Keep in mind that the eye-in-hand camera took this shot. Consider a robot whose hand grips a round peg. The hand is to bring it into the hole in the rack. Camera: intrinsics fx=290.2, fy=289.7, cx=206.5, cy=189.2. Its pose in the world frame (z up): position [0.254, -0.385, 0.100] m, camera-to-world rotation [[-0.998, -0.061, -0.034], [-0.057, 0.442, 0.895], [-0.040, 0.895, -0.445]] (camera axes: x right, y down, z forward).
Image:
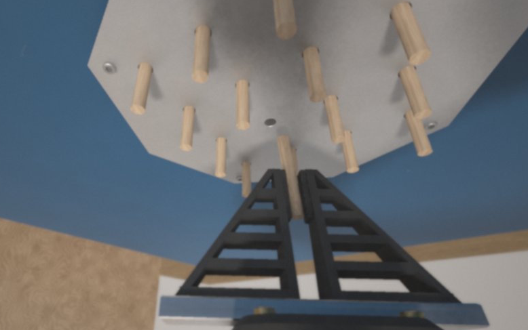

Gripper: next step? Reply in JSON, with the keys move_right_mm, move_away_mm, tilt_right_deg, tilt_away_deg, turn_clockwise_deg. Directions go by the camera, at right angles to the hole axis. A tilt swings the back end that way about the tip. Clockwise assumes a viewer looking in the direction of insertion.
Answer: {"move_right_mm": -4.5, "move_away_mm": 1.8, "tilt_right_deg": -4, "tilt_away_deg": 1, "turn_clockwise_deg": 0}

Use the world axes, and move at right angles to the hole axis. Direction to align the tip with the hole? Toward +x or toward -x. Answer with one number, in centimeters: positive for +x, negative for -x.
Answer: 0.37

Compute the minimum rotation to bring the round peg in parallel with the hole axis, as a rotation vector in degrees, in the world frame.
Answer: [-2, 4, 0]

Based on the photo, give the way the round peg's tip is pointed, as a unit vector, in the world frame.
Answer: [0.06, 0.04, -1.00]

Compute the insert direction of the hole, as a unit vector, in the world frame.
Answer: [0.00, 0.00, -1.00]
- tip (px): [282, 138]
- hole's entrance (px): [270, 122]
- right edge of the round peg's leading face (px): [288, 137]
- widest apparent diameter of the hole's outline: 12 px
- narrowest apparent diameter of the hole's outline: 7 px
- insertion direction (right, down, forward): [0.04, -0.89, 0.44]
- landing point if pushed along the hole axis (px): [280, 118]
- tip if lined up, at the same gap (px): [271, 142]
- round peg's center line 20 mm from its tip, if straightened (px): [286, 181]
